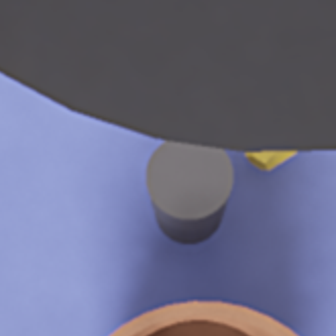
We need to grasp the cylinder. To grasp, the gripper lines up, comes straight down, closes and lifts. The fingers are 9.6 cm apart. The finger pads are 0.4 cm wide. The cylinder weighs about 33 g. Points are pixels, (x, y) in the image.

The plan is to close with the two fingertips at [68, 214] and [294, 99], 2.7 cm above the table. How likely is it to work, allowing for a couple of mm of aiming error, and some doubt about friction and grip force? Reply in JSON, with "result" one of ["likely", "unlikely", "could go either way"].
{"result": "could go either way"}
